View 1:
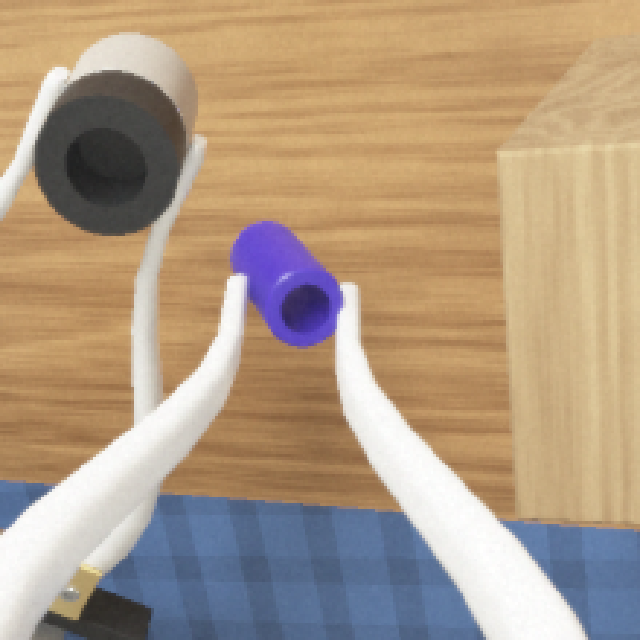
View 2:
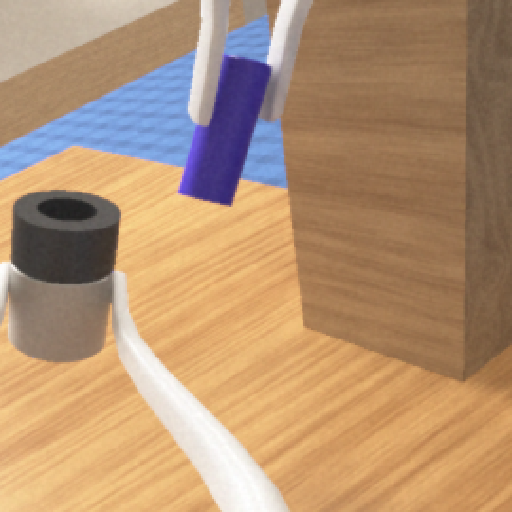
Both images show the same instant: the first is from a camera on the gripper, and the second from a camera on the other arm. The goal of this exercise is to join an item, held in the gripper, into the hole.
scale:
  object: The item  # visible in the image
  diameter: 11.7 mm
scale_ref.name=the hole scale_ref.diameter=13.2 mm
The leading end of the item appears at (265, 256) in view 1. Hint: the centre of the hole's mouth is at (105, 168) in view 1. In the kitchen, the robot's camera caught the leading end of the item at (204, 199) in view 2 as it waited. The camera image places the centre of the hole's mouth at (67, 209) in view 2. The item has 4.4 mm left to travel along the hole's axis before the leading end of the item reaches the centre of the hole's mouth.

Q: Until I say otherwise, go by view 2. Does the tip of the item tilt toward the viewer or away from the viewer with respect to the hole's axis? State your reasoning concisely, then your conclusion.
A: If it were straight, the item would be seen about 70° from end-on
It's seen about 88° from end-on
Its back end leans 88 - 70 = 18° away from the viewer, so its tip points toward the viewer
Final answer: Toward

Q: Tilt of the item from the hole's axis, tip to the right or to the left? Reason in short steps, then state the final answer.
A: Tip at (204, 199)
20 mm back along its center line: (232, 102)
If it were straight, that would be at (222, 102)
The difference has a component of 12.5 px to the right
At about 5.05 px/mm, that's 12.5 / 5.05 = 2.5 mm
Its back end leans asin(2.5 / 20) = 7° that way, so its tip points to the left
Final answer: Left
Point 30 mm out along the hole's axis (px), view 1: (71, 251)
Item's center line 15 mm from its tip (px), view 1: (285, 283)
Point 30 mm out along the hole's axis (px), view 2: (79, 62)
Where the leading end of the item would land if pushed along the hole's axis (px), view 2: (201, 219)
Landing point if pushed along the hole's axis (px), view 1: (267, 245)

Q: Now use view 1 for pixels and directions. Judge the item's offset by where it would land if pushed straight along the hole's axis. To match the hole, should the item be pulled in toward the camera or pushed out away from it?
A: Pulled in

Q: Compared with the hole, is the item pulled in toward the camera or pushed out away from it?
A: Pushed out
